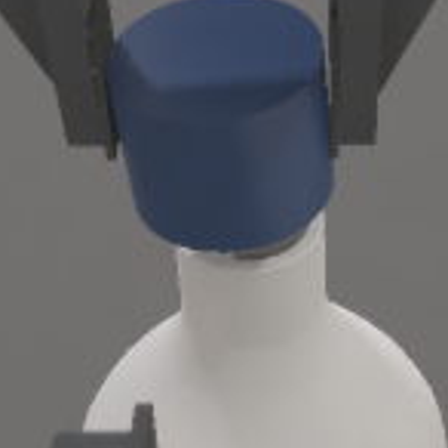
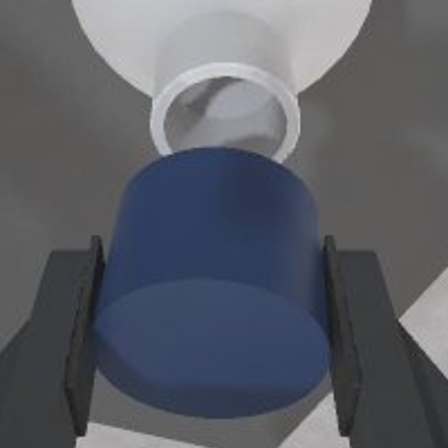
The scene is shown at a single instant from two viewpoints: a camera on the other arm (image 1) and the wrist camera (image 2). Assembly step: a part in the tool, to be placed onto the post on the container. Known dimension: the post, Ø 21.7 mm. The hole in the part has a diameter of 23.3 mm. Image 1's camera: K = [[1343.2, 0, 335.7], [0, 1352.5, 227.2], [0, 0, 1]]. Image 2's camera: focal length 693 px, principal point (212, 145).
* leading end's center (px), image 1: (234, 183)
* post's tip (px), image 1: (248, 219)
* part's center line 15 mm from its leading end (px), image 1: (220, 93)
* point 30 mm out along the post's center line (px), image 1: (237, 42)
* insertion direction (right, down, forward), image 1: [0.01, 0.75, 0.66]
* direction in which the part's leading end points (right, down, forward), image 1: [0.06, 0.73, 0.68]
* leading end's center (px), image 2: (218, 221)
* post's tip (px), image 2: (225, 128)
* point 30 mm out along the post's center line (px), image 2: (229, 292)
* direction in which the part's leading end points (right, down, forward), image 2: [0.06, -0.64, 0.77]
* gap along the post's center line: 12.1 mm
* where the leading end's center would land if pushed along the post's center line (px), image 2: (217, 164)
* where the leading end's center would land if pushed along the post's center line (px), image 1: (238, 250)
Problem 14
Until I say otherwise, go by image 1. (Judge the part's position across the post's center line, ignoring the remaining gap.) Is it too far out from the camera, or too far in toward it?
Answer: Too far in toward the camera, 6.6 mm.
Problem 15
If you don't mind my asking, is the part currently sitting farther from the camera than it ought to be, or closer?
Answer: closer
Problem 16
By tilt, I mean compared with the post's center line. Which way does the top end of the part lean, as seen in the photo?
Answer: Left
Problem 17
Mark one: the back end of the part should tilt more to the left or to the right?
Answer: right
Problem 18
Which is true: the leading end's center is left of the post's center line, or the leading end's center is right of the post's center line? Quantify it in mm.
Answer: 1.7 mm left
